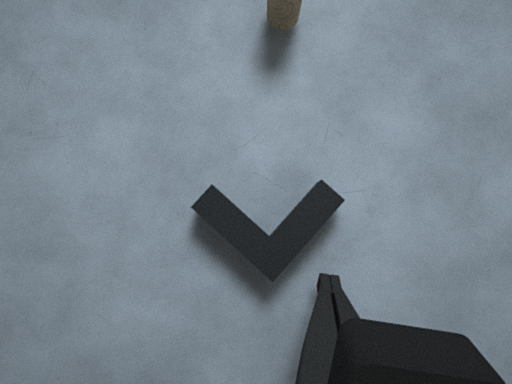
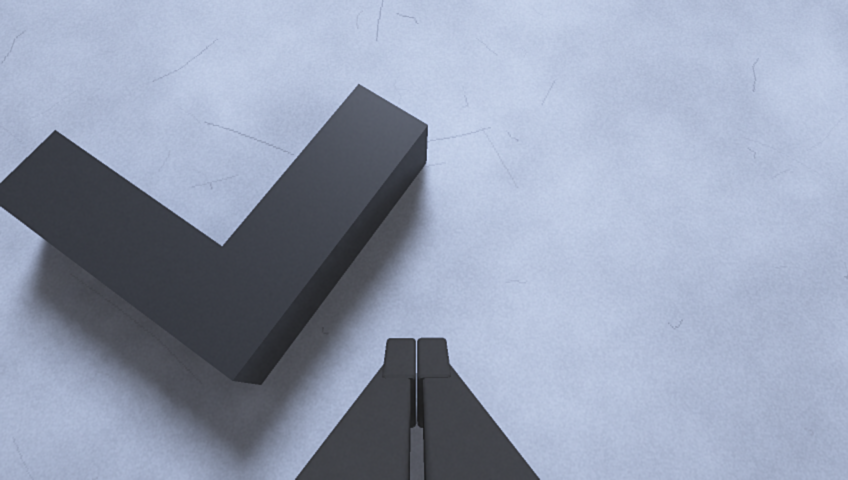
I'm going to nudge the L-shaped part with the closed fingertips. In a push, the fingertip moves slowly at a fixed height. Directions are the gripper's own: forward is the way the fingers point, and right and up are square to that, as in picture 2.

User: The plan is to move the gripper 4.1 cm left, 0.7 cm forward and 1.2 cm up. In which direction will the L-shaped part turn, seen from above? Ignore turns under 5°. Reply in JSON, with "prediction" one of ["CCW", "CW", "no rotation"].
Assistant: {"prediction": "CW"}

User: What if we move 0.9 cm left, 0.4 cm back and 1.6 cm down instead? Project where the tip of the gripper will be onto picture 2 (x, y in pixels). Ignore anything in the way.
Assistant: (379, 425)

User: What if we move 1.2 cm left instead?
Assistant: (367, 361)

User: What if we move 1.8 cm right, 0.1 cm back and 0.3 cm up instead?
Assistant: (490, 352)
